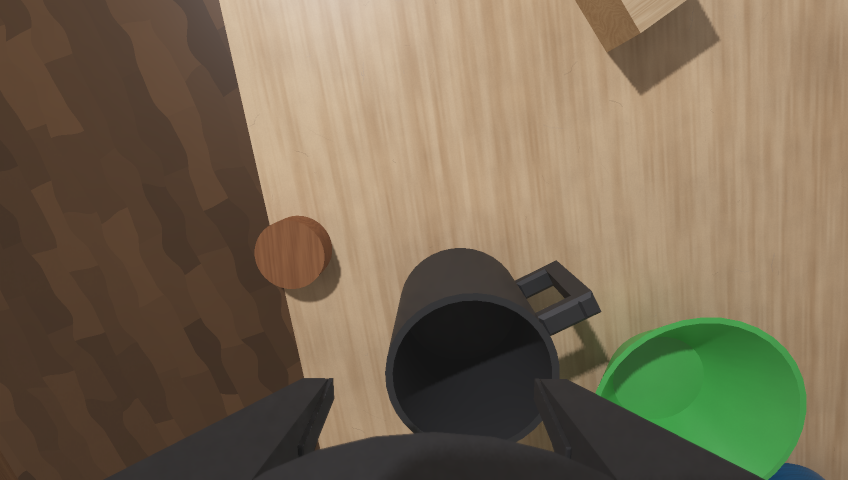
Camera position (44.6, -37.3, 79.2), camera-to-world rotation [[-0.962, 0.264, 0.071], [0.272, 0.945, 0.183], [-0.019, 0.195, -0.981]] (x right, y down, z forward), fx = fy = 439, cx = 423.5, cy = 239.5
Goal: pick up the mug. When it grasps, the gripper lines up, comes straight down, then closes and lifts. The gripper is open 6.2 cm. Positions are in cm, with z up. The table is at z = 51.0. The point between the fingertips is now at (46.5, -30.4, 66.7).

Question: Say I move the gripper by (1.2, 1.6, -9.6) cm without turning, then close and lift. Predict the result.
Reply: It's held firmly, and lifts cleanly.

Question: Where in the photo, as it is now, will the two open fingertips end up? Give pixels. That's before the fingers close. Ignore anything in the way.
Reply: (360, 325) and (476, 325)

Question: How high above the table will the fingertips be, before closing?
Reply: 6.1 cm

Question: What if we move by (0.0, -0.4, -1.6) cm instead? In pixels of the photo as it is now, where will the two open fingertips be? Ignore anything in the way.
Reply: (340, 354) and (521, 354)

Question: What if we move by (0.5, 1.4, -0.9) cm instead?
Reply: (338, 413) and (521, 414)

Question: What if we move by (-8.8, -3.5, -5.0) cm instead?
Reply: (545, 190) and (704, 189)

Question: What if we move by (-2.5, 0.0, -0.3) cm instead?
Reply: (412, 364) and (612, 364)

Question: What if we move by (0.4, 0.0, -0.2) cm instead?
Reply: (324, 387) and (520, 387)

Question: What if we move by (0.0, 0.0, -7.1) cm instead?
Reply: (367, 308) and (499, 308)

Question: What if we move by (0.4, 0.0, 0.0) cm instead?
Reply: (321, 391) and (520, 391)
